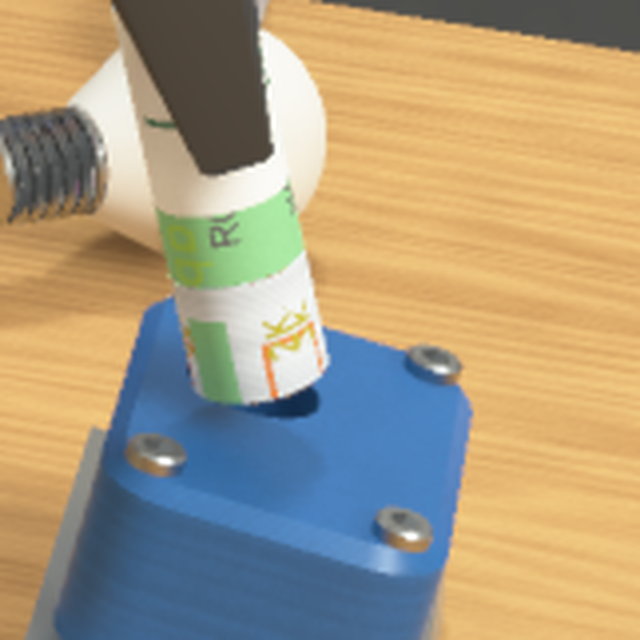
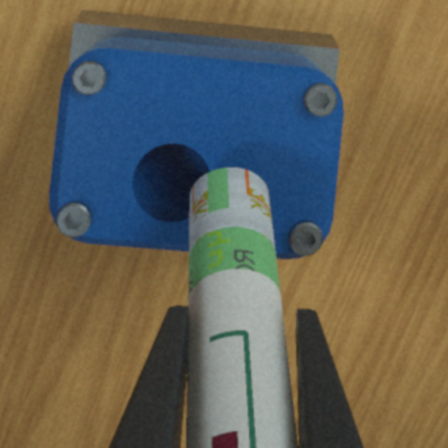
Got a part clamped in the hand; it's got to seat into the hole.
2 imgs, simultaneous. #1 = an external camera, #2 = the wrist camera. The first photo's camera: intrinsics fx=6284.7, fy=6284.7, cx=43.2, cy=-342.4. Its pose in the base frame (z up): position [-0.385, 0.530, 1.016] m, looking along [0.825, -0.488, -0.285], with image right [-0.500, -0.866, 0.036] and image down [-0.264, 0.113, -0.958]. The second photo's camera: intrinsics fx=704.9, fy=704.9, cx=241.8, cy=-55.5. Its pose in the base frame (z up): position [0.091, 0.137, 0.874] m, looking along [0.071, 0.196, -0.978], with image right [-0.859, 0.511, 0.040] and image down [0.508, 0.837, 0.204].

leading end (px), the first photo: (261, 375)
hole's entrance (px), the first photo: (253, 384)
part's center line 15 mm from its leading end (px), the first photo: (233, 245)
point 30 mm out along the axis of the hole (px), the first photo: (330, 132)
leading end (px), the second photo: (229, 196)
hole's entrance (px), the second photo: (172, 182)
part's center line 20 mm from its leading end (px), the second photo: (234, 292)
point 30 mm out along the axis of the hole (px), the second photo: (164, 247)
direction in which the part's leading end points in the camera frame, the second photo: [-0.06, -0.43, 0.90]
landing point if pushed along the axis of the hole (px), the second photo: (227, 185)
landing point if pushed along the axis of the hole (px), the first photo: (246, 424)
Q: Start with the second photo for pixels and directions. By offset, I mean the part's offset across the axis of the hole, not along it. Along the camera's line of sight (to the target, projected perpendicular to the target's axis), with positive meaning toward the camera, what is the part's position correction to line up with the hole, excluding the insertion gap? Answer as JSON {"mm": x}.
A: {"mm": 1.0}
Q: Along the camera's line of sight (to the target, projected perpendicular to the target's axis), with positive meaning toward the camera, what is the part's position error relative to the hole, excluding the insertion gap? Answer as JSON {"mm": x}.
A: {"mm": -1.0}
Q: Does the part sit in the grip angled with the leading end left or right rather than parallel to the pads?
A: left
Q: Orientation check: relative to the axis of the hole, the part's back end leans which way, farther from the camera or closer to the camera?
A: farther
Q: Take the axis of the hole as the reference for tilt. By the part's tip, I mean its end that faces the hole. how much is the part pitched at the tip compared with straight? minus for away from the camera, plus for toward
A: +27°
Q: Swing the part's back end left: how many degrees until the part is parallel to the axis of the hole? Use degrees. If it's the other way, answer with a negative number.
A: -1
